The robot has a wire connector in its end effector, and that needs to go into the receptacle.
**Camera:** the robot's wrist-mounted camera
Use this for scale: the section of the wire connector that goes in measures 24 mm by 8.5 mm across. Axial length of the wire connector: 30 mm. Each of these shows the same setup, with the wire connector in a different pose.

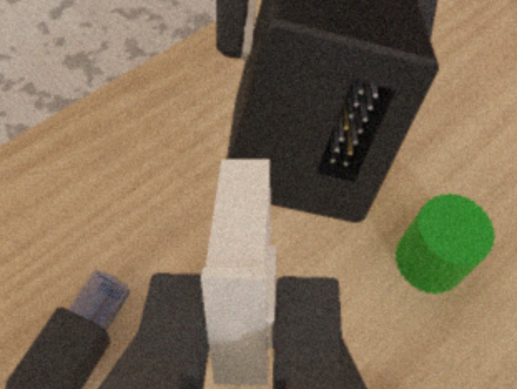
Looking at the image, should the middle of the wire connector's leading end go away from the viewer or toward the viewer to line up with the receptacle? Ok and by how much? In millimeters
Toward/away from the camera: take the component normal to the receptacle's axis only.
6 mm toward
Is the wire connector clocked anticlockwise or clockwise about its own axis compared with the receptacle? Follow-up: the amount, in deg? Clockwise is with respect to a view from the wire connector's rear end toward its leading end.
15 degrees anticlockwise
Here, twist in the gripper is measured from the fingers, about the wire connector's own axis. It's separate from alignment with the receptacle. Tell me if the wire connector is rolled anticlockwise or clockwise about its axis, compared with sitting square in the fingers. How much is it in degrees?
1 degree anticlockwise
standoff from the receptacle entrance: 16 mm

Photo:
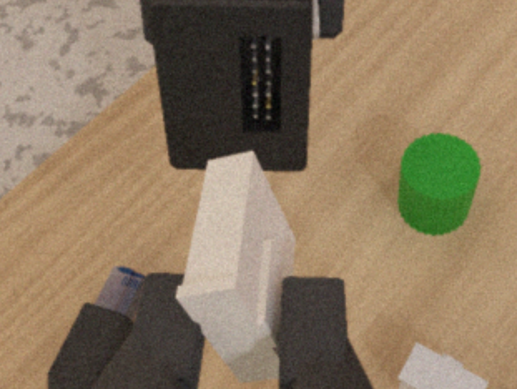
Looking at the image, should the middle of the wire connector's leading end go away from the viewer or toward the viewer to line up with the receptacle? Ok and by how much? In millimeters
6 mm toward
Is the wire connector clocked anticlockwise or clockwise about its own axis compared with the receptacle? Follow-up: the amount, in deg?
19 degrees anticlockwise
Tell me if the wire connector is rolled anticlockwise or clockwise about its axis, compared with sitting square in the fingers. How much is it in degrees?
19 degrees anticlockwise
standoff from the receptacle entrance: 30 mm

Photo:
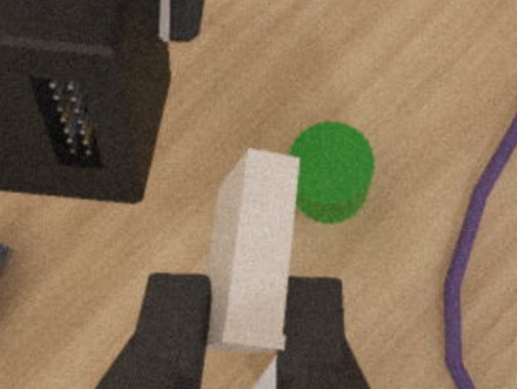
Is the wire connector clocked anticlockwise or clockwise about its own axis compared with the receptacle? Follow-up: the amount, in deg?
14 degrees clockwise
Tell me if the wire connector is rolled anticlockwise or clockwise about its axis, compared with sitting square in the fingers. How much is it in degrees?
17 degrees clockwise
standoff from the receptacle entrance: 5 mm
